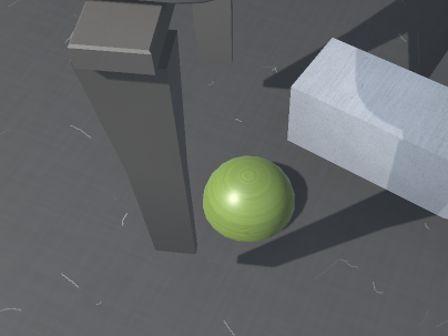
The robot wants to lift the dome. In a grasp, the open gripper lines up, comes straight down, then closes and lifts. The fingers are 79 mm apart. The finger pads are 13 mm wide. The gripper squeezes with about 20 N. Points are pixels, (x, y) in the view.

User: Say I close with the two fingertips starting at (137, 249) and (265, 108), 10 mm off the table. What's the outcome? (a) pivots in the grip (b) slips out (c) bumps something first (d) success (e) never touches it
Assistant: b
